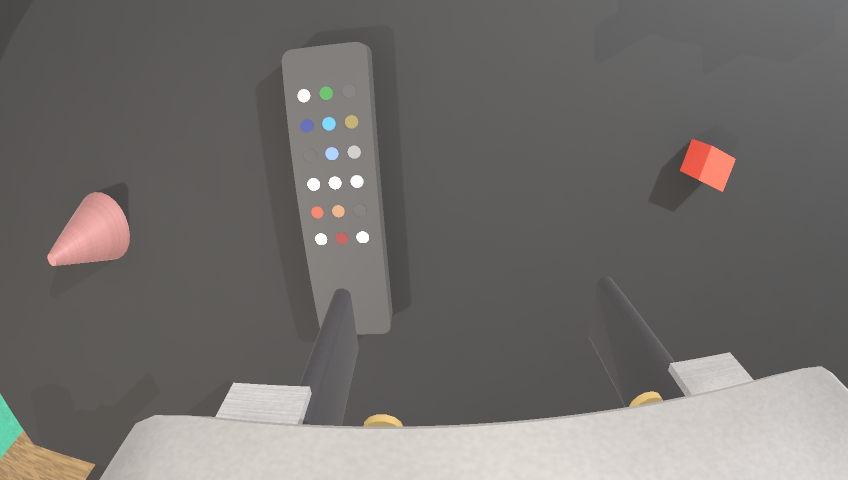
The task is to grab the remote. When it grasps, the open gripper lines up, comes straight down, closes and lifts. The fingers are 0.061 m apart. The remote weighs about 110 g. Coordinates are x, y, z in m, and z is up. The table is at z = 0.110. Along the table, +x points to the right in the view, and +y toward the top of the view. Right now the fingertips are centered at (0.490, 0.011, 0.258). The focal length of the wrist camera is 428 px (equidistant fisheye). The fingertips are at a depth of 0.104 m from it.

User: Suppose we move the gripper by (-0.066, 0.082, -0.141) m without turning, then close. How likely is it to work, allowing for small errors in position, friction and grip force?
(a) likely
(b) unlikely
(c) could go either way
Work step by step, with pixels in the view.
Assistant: Open fingertips: (272, 39) and (383, 26)
Their height above the table: 0.006 m
Way in: clear.
The fingers overlap it by 0.012 m from their tips.
They meet a corner or a slope.
That's too steep for friction to hold.
Answer: b

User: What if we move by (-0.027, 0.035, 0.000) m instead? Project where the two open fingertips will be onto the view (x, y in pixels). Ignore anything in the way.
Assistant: (232, 189) and (500, 174)
